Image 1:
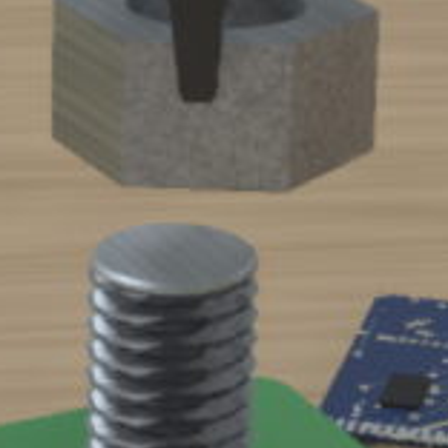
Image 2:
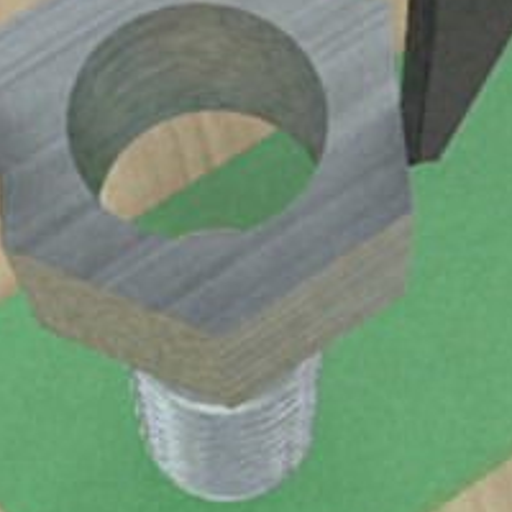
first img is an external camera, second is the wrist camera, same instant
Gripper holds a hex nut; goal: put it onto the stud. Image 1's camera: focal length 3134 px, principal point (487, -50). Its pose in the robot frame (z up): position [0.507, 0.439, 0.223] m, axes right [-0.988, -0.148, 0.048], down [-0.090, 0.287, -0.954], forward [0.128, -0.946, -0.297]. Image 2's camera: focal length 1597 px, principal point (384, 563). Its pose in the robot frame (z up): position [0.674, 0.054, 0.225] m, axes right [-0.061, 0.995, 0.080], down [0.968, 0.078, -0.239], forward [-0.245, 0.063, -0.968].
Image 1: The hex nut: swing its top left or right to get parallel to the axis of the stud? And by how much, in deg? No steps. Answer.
0.3° left
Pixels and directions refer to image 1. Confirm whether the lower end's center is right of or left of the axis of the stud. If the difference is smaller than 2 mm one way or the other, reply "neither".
Right
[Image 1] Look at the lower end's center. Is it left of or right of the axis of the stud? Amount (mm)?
5 mm right
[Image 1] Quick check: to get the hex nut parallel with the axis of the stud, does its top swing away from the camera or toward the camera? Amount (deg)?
3.0° toward
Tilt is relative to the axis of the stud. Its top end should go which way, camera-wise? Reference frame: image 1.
Toward the camera.
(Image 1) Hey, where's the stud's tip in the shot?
(174, 252)
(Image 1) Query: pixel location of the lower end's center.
(212, 145)
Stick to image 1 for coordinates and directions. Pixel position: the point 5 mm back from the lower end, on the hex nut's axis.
(213, 111)
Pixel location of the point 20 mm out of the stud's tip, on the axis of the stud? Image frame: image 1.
(176, 118)
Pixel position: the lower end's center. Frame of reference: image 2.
(213, 215)
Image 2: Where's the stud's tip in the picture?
(221, 317)
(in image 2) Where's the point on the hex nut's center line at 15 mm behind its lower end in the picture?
(202, 147)
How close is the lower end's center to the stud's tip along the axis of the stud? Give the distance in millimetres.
16 mm
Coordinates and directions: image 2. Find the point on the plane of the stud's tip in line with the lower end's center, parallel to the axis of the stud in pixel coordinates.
(216, 278)
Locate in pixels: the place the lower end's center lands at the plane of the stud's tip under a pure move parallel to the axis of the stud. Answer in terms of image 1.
(210, 253)
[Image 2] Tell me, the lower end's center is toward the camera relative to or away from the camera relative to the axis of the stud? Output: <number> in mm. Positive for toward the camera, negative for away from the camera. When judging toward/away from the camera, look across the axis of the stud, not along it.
-5
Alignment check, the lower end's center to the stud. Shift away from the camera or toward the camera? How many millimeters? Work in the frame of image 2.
5 mm toward
